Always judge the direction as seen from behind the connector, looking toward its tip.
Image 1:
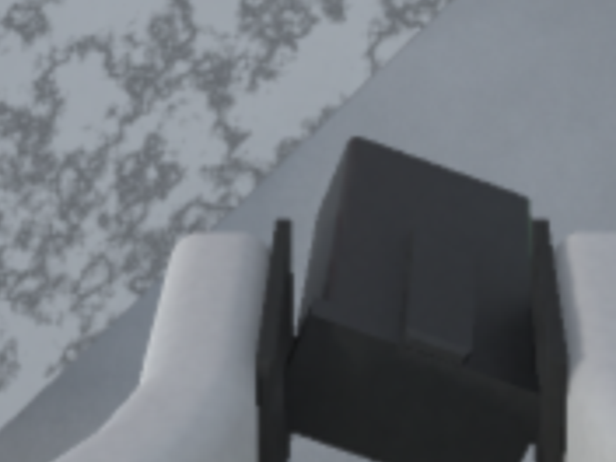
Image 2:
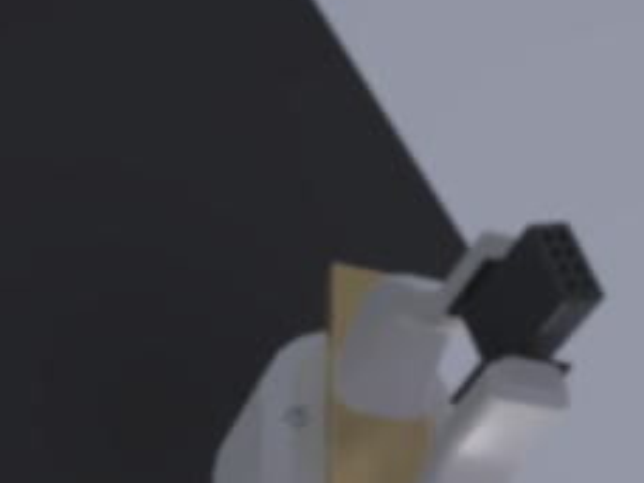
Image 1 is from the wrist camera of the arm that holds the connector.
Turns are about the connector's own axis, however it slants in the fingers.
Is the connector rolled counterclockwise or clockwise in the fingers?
Clockwise

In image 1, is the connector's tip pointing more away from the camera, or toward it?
Away

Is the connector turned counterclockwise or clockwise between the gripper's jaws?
Clockwise
